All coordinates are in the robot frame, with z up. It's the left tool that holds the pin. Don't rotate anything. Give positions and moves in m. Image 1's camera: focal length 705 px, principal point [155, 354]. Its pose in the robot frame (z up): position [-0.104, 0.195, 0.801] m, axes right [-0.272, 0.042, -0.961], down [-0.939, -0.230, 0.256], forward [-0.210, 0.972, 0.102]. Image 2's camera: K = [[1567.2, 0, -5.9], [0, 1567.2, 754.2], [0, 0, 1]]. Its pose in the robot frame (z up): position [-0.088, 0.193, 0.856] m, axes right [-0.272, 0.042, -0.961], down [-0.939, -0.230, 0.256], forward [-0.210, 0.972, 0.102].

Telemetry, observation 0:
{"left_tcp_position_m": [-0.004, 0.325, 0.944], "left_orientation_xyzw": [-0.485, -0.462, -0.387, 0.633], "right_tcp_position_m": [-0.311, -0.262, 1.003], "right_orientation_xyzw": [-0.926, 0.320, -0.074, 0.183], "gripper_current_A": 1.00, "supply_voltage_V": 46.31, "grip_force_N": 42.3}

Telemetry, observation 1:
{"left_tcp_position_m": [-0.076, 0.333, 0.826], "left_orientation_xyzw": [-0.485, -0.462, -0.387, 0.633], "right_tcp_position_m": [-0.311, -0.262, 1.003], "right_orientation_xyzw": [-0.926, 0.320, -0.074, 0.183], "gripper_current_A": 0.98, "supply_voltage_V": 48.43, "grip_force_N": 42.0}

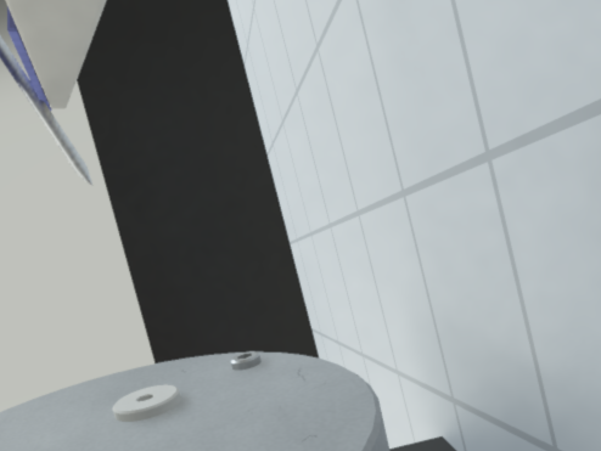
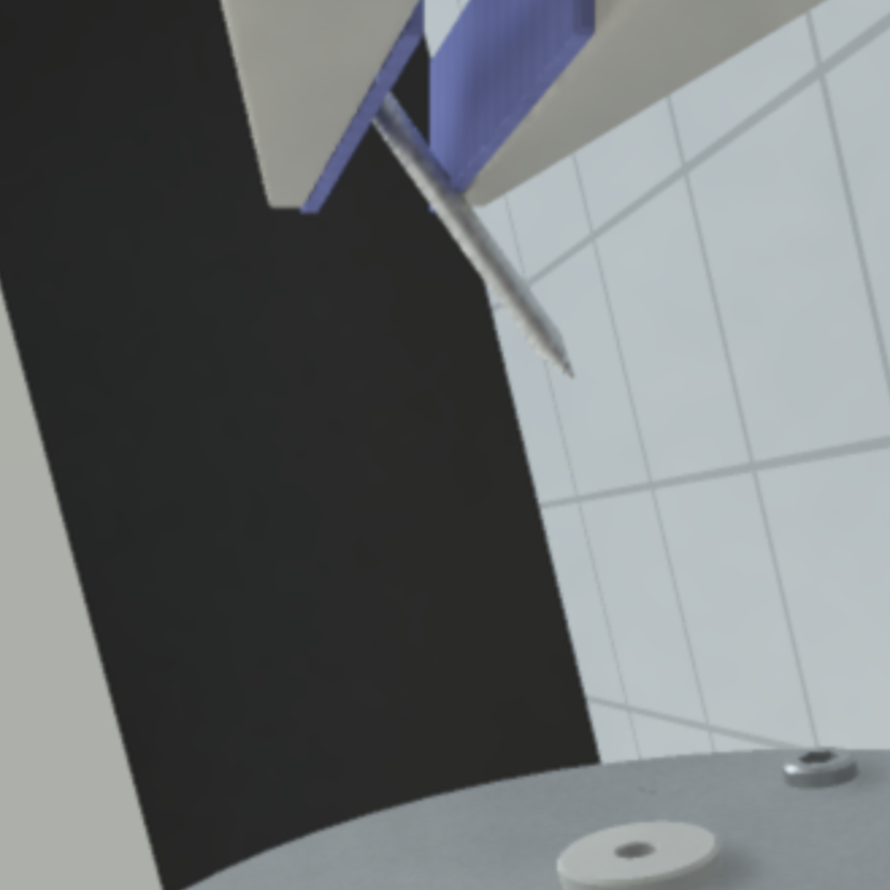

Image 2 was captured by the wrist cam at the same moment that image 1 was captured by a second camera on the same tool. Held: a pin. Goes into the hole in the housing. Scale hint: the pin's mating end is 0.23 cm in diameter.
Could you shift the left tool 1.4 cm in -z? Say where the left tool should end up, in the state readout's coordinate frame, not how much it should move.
[-0.076, 0.333, 0.812]
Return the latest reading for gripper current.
0.98 A
